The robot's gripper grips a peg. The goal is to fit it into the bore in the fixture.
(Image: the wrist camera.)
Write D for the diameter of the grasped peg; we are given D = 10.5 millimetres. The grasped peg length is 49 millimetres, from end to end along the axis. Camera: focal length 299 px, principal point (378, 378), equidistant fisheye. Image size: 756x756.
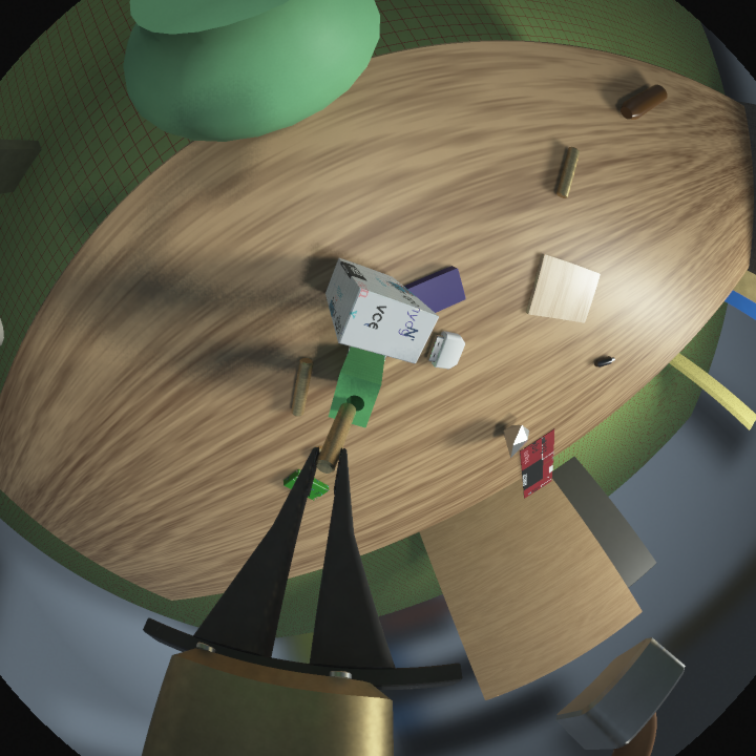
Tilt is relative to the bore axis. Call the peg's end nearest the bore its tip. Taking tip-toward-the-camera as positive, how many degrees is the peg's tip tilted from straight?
7 degrees
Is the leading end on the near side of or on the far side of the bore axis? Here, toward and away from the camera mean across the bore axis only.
far side
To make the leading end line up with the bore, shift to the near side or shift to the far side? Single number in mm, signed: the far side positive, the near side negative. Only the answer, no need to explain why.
-3
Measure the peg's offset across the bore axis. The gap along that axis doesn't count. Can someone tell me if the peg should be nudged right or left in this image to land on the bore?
It should be nudged right.
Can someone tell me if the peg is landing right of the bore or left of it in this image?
It's landing left of it.
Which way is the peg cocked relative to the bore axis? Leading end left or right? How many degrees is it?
right, 4°
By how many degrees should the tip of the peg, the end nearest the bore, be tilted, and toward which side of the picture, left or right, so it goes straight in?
4° to the left
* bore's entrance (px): (355, 403)
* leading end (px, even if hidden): (348, 408)
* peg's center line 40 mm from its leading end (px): (329, 455)
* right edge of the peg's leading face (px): (354, 410)
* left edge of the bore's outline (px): (346, 401)
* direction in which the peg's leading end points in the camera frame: [0.18, -0.54, 0.82]
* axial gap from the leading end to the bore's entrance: 3 mm
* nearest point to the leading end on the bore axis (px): (354, 405)
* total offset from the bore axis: 5 mm
